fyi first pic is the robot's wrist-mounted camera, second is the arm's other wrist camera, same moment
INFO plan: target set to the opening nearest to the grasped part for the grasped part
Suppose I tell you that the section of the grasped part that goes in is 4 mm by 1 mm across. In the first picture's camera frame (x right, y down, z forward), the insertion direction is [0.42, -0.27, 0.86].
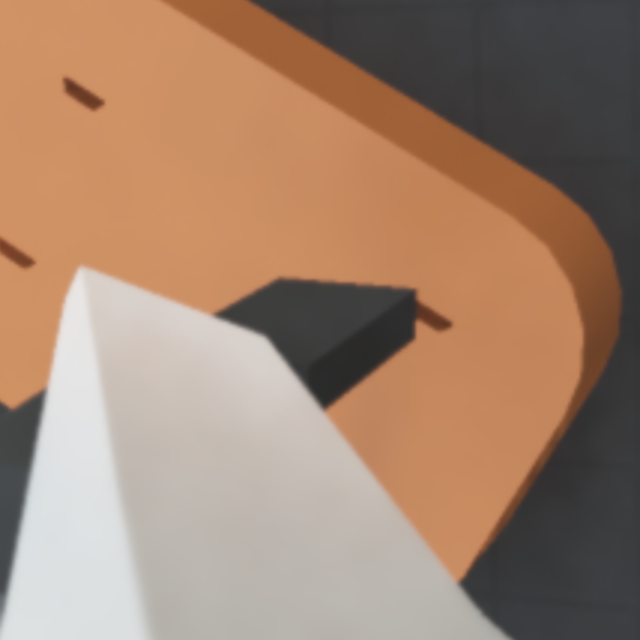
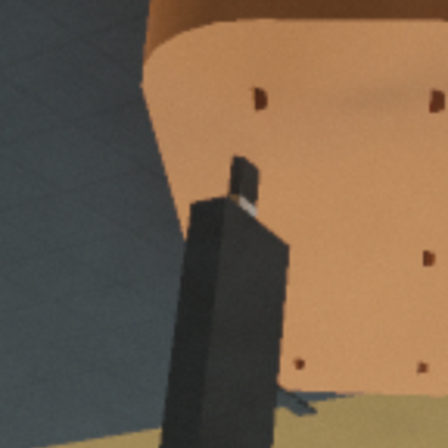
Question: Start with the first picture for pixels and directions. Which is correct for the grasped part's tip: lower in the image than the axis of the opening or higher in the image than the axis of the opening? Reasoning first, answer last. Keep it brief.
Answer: Leading end at (372, 290), opening at (426, 315)
Gap along the axis ≈ 4.6 mm
Pushed straight in, it lands at (392, 277)
Its miss has a component of 33.9 px up in the image
Scale that way ≈ 12.3 px/mm
Offset = 33.9 / 12.3 = 2.8 mm
Answer: higher
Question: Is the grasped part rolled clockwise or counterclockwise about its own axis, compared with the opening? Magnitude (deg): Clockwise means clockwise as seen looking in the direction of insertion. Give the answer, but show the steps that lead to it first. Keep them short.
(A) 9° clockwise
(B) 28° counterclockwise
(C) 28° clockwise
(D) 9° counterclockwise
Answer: Across its leading end, its midline runs from (372, 296) to (372, 284)
Matched to the opening, that would run from (369, 295) to (375, 285)
So it's rolled about 28° counterclockwise
Answer: B
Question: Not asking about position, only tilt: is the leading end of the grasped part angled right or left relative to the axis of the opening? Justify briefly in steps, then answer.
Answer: Leading end at (372, 290)
50 mm back along its center line: (72, 489)
If it were straight, that would be at (45, 501)
The difference has a component of 27.1 px right
At about 16.98 px/mm, that's 27.1 / 16.98 = 1.6 mm
Its rear end leans asin(1.6 / 50) = 2° that way, so its leading end points left
Answer: left
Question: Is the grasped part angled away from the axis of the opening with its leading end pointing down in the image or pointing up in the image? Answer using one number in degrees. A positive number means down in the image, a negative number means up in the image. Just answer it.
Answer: 1
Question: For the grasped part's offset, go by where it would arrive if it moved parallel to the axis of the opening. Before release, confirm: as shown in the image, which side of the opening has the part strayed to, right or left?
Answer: Left
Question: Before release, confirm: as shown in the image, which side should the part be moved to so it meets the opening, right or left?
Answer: Right
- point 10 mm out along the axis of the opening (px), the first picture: (384, 347)
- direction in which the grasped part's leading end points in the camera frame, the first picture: [0.39, -0.26, 0.88]
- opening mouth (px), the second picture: (259, 99)
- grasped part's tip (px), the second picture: (248, 164)
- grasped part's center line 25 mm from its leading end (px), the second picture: (219, 434)
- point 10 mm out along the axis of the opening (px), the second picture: (253, 199)
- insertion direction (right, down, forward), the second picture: [0.06, -0.85, 0.52]
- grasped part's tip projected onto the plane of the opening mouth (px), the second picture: (251, 120)
